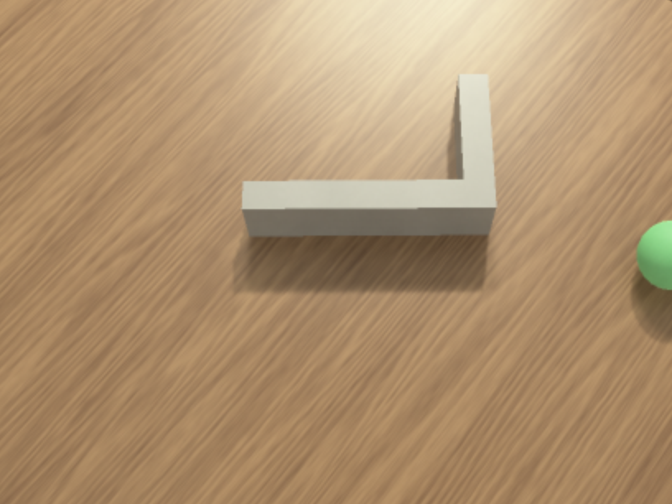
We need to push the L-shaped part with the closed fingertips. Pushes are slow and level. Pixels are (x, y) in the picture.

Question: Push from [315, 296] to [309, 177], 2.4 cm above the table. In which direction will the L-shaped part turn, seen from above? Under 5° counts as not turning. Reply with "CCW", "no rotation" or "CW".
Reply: CW
